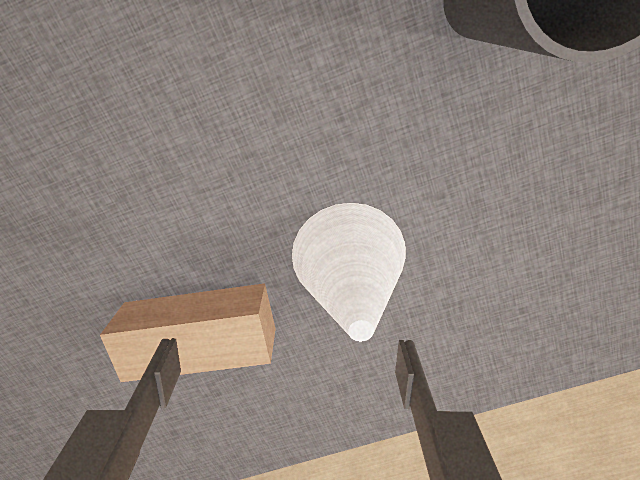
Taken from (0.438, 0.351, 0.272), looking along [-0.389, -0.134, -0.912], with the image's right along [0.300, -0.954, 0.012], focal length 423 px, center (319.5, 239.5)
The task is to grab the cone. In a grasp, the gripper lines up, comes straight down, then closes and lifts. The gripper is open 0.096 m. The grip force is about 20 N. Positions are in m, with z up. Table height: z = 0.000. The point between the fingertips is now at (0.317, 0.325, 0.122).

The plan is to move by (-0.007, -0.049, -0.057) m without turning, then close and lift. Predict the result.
It's held firmly, and lifts cleanly.

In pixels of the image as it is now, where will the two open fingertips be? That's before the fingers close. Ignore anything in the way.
(289, 318) and (452, 319)

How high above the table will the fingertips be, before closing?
0.065 m
